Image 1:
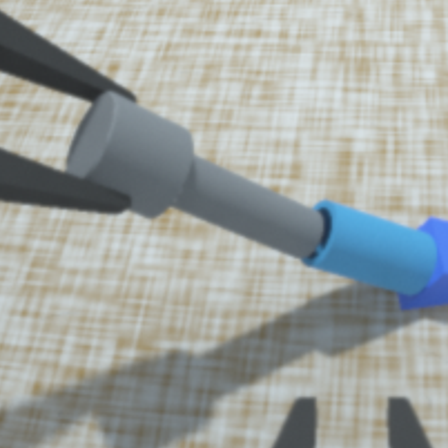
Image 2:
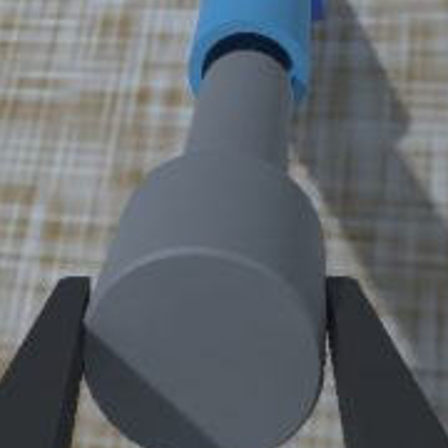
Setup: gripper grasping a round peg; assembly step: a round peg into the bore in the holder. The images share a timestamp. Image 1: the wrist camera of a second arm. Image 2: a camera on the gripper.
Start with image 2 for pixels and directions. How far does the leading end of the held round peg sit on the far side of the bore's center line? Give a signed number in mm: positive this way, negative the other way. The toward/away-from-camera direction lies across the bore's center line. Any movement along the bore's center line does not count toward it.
2.3

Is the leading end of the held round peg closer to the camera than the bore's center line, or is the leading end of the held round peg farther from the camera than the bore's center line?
farther

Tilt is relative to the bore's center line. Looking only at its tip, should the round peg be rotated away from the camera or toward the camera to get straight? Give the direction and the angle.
Toward the camera, 9°

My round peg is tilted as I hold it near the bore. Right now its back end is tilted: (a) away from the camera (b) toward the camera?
b

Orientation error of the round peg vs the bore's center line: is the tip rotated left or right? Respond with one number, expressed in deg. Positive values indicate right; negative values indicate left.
1

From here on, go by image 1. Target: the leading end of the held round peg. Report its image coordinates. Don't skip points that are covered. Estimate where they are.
[308, 235]

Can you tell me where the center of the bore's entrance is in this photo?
[316, 233]

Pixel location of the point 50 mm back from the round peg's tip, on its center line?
[138, 160]

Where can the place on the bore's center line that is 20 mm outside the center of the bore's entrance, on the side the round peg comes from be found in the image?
[246, 210]

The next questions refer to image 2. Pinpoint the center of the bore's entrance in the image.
[248, 74]

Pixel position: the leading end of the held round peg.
[247, 91]

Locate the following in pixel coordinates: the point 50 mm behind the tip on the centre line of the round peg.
[214, 283]

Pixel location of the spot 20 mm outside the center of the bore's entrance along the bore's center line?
[238, 154]

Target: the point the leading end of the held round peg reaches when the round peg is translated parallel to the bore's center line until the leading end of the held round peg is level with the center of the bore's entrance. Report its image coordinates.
[248, 87]

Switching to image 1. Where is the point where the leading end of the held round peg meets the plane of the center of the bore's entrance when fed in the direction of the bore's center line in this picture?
[311, 236]
